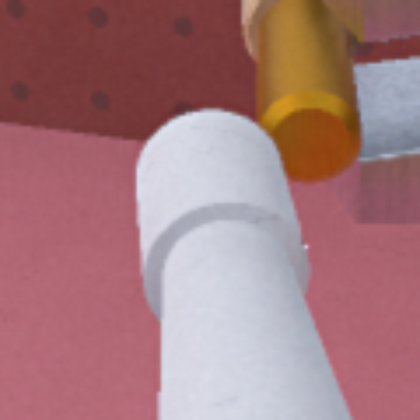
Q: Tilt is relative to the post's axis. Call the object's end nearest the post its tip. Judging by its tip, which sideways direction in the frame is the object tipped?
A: Left

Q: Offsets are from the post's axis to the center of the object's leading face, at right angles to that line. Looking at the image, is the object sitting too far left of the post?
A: Yes

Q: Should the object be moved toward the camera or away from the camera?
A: toward the camera

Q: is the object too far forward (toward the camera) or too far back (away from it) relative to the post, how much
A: too far back, 3 mm

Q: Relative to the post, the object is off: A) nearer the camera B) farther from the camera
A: B

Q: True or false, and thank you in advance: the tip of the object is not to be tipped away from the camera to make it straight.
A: True
